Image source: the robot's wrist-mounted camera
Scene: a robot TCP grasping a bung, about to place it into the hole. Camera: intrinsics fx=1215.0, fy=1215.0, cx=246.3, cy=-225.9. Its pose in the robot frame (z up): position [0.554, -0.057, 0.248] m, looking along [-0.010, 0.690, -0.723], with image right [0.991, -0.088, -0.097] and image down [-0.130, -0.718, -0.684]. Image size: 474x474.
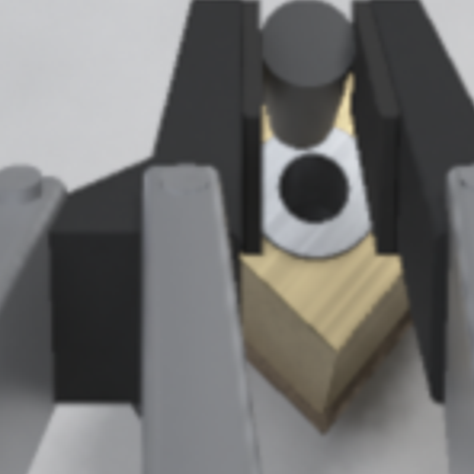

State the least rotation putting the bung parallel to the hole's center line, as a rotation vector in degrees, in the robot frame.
[0, 0, 0]

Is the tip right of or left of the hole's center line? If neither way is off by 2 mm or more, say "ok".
Left

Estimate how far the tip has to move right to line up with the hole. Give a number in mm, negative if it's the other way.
3

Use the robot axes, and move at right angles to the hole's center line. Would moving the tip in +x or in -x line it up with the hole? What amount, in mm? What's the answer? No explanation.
+x, 3 mm

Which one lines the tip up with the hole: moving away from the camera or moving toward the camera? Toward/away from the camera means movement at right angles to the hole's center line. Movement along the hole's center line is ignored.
Away

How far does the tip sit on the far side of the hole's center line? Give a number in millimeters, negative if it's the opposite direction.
-1

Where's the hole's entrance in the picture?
(313, 187)

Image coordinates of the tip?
(301, 117)

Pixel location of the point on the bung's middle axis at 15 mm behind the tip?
(305, 73)

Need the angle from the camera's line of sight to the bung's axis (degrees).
23 degrees

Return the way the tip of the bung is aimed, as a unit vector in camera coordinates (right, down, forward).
[0.00, 0.62, 0.79]

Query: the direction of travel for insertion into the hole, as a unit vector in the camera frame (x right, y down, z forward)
[0.00, 0.62, 0.79]

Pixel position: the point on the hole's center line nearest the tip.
(322, 115)

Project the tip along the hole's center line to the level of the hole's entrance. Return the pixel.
(294, 190)
